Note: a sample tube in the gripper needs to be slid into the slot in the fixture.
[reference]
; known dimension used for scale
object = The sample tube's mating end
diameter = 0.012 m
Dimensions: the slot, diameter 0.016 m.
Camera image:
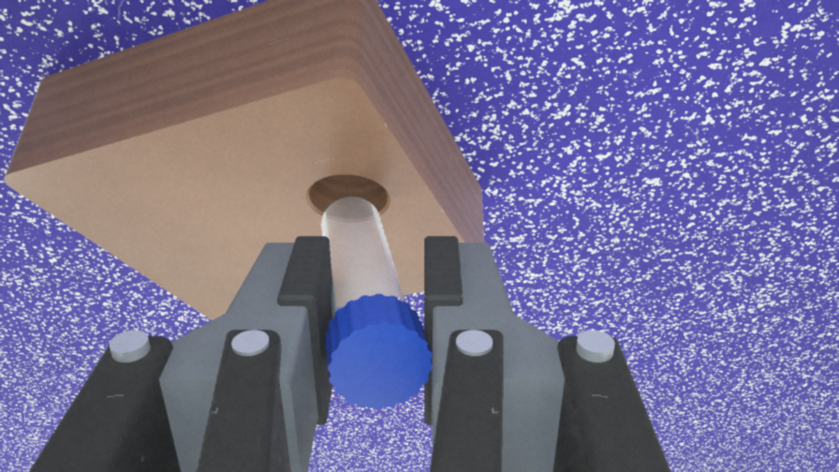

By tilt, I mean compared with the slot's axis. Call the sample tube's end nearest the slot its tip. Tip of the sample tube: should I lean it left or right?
Right.

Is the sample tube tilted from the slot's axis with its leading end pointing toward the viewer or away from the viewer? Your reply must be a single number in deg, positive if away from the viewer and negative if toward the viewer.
+33

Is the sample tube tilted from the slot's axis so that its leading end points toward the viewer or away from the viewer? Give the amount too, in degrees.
Away, 33°

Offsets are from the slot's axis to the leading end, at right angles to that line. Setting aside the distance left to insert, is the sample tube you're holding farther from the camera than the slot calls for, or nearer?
Farther

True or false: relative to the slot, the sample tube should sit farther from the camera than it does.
False

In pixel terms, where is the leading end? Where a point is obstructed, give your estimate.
[350, 222]

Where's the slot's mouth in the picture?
[348, 199]

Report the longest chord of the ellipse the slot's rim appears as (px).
79 px

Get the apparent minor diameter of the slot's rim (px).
44 px

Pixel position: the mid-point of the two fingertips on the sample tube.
[379, 298]

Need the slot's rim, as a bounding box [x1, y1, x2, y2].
[309, 176, 387, 220]

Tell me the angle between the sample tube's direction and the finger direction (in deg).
11°

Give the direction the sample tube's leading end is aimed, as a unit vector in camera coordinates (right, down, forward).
[-0.18, -0.44, 0.88]

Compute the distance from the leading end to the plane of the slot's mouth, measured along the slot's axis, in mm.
3.7 mm

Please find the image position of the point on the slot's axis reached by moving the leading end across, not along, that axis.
[347, 215]

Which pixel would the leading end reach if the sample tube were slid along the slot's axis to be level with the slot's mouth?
[351, 206]

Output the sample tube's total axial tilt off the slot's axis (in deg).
34°
